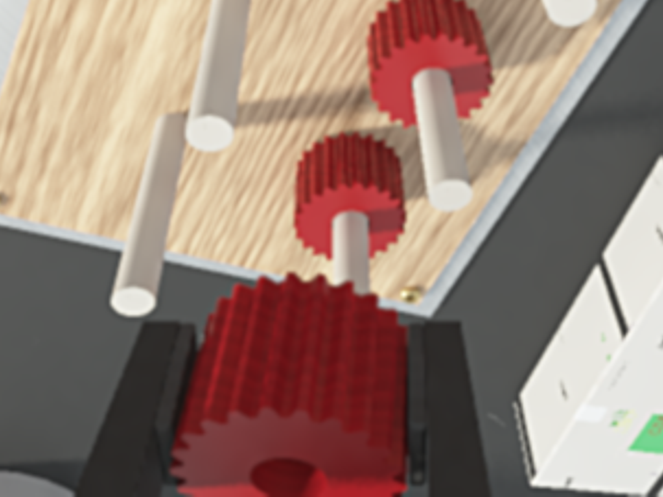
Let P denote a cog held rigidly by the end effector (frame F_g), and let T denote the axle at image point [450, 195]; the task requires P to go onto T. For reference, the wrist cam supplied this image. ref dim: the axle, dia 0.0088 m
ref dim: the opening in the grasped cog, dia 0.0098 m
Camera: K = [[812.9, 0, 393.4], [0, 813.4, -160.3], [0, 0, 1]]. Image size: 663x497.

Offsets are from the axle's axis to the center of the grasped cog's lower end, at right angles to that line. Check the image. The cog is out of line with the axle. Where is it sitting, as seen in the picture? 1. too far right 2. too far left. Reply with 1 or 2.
2
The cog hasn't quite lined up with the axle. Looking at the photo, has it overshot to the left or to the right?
It has overshot to the left.
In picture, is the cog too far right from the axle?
No
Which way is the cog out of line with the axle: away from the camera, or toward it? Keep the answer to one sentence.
It is out of line toward the camera.
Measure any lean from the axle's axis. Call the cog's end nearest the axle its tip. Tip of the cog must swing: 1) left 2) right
1
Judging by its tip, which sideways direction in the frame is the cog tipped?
Right
